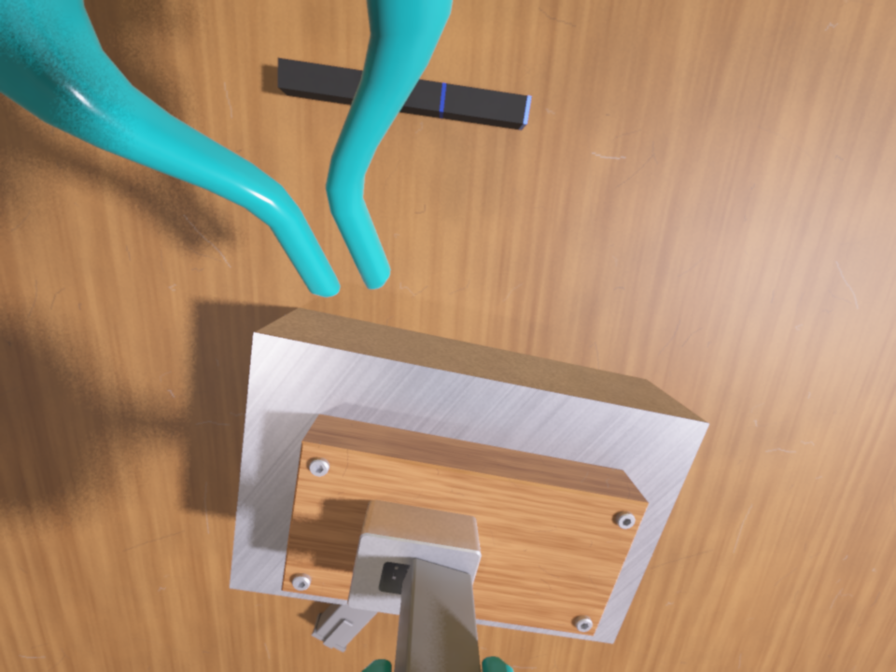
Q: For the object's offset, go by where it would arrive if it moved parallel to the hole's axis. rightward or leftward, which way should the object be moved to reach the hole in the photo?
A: leftward
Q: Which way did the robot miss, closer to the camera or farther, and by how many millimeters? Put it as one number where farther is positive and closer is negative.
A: -1 mm
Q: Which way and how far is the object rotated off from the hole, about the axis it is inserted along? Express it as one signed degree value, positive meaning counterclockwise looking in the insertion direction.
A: -9.1°
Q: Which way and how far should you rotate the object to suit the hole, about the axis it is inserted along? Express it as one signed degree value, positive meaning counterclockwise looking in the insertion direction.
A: +9.1°
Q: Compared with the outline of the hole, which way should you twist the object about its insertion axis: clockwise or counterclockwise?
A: Twist it counterclockwise.
